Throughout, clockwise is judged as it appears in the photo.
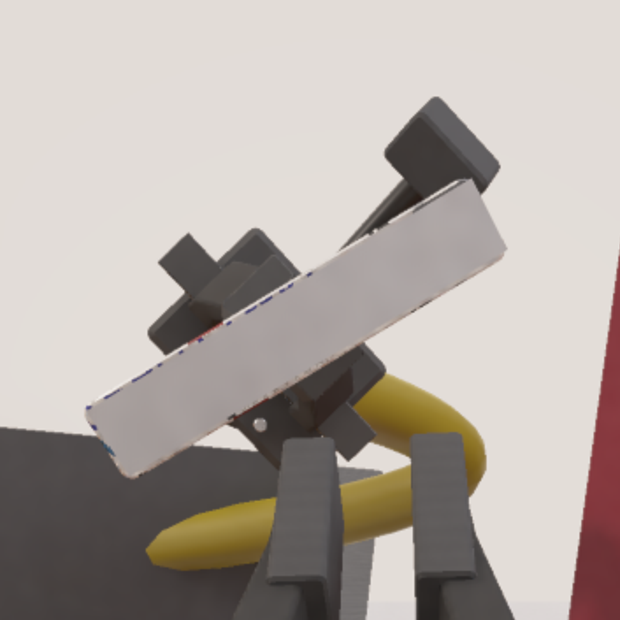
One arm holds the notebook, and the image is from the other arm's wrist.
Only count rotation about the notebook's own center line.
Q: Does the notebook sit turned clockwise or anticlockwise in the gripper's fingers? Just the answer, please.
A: clockwise

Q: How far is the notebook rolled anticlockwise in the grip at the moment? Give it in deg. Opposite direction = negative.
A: -13
